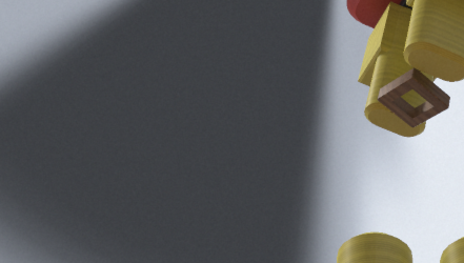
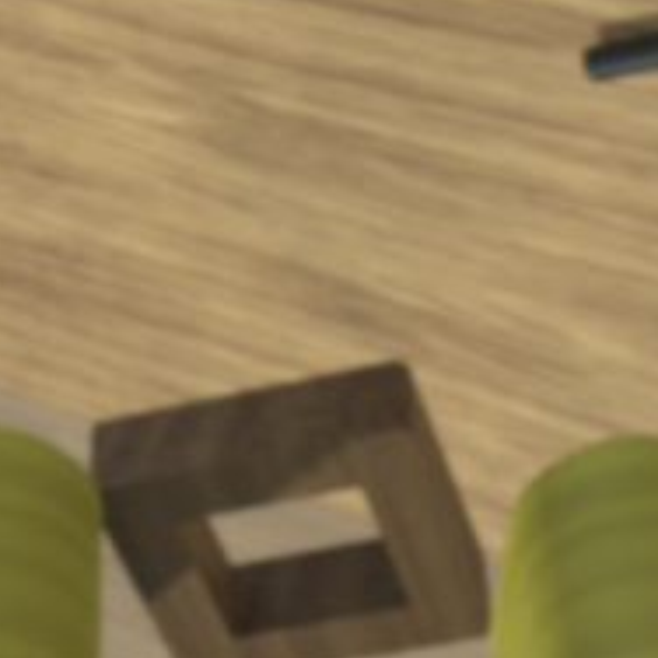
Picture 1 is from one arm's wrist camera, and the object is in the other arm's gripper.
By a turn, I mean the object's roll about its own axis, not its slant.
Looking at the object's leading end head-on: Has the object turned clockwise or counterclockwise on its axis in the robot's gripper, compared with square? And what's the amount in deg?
20° clockwise

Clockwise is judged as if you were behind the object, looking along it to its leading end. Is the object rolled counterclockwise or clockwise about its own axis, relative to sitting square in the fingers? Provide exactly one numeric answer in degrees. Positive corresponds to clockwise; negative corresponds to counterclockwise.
-20

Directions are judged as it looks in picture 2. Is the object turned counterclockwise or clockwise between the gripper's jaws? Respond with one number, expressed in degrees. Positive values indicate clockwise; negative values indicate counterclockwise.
-20

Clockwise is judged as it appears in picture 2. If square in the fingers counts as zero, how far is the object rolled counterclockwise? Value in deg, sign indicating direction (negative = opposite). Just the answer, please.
20
